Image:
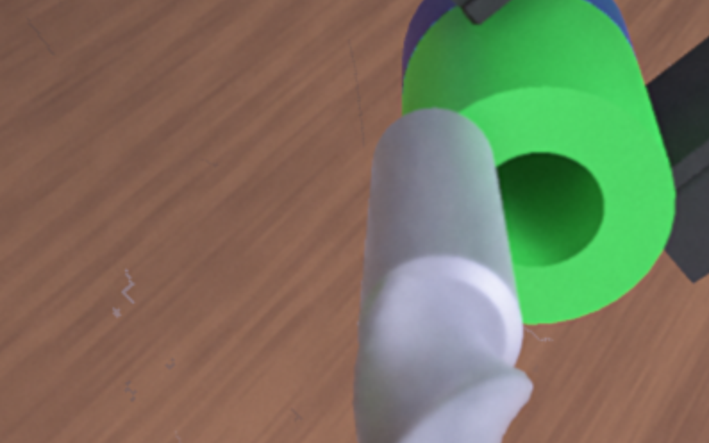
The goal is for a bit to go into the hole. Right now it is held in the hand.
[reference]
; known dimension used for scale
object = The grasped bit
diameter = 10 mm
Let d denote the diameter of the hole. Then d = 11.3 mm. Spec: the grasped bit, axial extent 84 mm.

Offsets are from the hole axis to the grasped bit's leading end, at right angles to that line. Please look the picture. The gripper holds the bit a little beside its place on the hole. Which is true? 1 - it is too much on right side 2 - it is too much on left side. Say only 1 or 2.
2

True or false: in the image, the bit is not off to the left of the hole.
False

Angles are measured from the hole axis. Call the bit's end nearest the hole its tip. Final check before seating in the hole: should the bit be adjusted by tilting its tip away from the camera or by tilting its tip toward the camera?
It should be adjusted by tilting its tip 12° toward the camera.

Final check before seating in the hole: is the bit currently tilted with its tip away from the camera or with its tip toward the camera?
It is tilted with its tip 12° away from the camera.

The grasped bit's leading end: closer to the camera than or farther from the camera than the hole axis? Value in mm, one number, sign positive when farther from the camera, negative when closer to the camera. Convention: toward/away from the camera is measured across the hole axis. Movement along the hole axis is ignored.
-6.1

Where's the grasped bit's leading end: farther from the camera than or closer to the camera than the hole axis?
closer

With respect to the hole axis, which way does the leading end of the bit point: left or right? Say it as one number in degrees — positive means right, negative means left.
-1
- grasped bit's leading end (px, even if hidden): [432, 164]
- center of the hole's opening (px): [538, 210]
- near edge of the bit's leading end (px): [427, 117]
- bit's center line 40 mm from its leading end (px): [440, 354]
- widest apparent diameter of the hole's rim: 133 px
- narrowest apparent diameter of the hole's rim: 114 px
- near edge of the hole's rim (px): [533, 152]
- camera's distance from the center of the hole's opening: 13.6 cm
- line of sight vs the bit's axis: 16 degrees
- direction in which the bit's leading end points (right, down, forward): [0.00, -0.33, 0.94]
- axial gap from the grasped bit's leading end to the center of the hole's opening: 1.3 mm
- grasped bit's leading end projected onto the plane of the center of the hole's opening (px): [432, 156]
